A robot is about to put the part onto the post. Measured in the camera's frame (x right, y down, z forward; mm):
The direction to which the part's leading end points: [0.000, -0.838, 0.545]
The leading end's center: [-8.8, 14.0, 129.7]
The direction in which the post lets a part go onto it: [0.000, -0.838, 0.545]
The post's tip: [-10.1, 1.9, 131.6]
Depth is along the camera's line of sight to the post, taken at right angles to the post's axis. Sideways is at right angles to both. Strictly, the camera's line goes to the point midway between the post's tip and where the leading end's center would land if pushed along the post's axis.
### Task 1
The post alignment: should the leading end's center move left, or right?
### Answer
left
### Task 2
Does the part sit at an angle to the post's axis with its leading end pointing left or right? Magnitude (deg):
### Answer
0.0°
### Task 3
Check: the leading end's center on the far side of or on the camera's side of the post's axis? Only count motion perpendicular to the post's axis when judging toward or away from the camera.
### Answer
far side
